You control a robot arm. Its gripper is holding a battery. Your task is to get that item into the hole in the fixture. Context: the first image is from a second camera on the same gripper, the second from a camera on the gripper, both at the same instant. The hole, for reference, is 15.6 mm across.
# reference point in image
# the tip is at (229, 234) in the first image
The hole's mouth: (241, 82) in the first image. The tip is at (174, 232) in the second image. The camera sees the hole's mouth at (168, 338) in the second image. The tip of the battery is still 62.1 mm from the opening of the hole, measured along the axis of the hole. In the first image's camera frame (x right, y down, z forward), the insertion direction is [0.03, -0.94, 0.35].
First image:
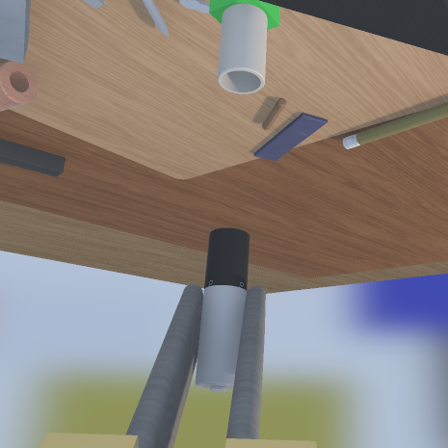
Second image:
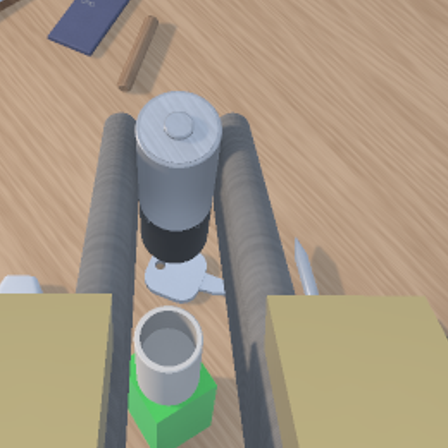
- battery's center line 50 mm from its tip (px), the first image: (218, 386)
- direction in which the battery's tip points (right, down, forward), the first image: [0.03, -0.89, 0.45]
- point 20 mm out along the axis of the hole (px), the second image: (168, 310)
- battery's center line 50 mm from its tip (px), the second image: (178, 127)
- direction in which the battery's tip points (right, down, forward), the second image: [0.02, 0.48, 0.88]
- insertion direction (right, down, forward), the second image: [0.02, 0.58, 0.82]
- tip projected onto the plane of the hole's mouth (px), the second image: (171, 334)
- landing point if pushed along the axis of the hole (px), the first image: (238, 83)

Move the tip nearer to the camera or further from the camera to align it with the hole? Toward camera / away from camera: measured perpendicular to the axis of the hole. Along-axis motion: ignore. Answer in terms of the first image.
nearer

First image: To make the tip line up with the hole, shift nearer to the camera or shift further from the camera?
nearer

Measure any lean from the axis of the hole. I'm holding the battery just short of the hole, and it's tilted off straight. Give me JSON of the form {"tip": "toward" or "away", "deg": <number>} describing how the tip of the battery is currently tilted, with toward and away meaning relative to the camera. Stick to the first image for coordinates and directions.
{"tip": "away", "deg": 6}

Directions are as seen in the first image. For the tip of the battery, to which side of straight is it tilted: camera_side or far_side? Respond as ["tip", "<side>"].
["tip", "far_side"]

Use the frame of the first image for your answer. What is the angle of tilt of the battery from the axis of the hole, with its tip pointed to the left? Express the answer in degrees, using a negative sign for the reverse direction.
-1

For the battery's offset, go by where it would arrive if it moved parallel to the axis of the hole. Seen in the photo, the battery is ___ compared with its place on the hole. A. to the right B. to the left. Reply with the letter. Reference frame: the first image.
B
